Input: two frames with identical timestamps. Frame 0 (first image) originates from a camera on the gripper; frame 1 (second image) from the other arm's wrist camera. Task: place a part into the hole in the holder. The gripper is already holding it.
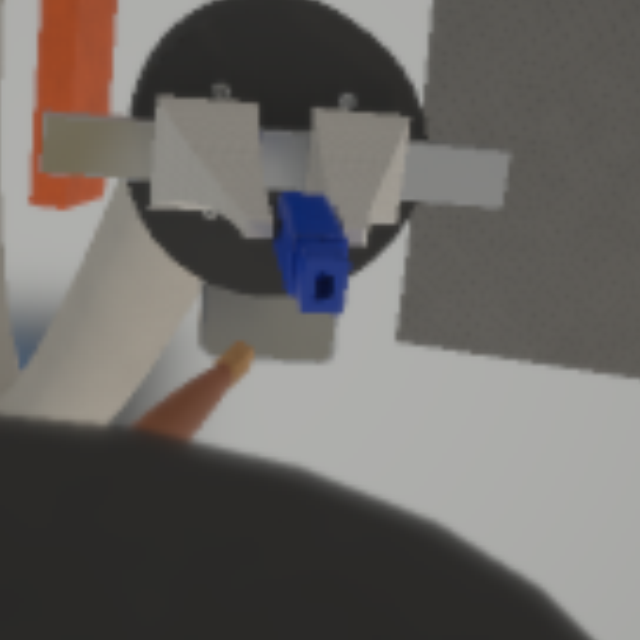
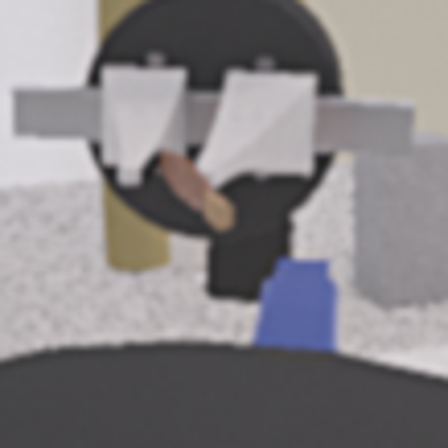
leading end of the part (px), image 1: [245, 355]
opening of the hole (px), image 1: [325, 286]
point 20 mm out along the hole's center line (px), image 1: [340, 329]
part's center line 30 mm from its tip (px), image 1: [184, 412]
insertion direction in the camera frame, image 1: [0.01, -0.34, 0.94]
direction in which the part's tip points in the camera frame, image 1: [0.35, -0.19, 0.92]
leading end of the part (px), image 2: [225, 216]
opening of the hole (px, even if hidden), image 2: [305, 289]
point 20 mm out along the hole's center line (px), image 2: [311, 244]
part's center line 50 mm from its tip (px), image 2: [180, 173]
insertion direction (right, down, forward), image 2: [0.00, 0.34, -0.94]
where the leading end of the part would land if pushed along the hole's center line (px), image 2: [205, 267]
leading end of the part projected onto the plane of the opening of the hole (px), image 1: [237, 300]

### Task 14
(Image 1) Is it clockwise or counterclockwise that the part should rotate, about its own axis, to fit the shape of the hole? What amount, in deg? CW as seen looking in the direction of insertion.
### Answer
Can't tell exactly from this view: probably between 31.0° clockwise and 2.0° counterclockwise. A closer look or another angle would help.

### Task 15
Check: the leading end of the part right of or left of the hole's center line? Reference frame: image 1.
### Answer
left

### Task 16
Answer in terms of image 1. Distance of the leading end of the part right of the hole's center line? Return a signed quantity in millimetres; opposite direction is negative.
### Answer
-16.4

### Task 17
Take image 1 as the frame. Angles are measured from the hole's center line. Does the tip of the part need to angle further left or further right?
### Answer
Further left

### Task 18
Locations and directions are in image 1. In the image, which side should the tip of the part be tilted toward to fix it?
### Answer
Left

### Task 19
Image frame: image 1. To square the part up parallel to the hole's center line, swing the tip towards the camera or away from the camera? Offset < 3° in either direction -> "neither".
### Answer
towards

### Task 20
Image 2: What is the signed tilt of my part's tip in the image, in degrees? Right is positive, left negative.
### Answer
17.7°
